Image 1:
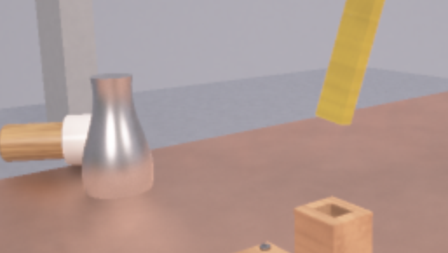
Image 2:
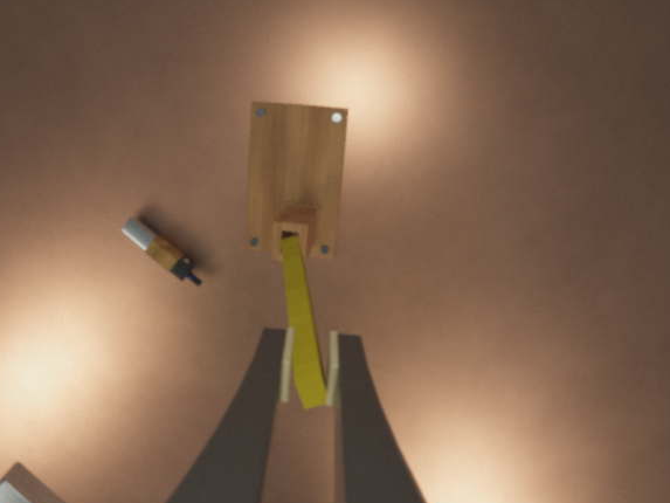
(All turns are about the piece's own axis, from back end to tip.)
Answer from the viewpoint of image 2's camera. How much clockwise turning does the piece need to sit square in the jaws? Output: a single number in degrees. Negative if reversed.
18

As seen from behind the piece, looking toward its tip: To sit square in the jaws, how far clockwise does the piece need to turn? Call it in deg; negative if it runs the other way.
18

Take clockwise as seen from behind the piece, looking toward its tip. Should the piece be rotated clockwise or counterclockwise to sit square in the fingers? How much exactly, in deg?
clockwise, 18°

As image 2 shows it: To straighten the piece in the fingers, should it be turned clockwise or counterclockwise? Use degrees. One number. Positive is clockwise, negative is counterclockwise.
18
